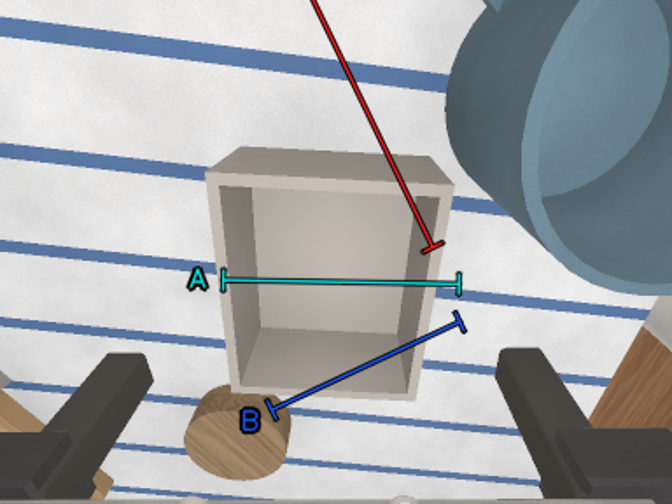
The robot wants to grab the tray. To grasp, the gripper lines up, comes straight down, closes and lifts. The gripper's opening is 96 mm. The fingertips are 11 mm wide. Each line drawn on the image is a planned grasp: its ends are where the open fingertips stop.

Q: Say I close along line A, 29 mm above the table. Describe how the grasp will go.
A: It's held firmly, and lifts cleanly.
